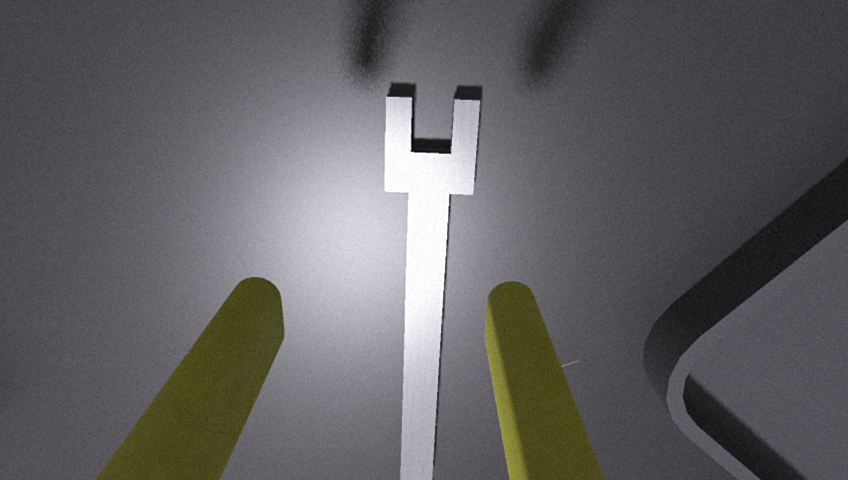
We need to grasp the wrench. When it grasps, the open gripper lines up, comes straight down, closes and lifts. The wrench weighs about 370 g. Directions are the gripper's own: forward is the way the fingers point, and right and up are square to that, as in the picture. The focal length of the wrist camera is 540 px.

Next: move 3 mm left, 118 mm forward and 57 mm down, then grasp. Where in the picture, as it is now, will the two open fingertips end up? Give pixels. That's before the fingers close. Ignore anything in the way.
(345, 295) and (449, 297)

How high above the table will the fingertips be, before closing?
5 mm

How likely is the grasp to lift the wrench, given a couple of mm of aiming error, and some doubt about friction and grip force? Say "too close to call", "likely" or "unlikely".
likely

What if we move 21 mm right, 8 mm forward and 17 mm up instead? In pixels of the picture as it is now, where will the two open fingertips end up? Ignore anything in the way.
(364, 244) and (565, 247)

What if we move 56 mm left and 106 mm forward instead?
(216, 191) and (334, 193)
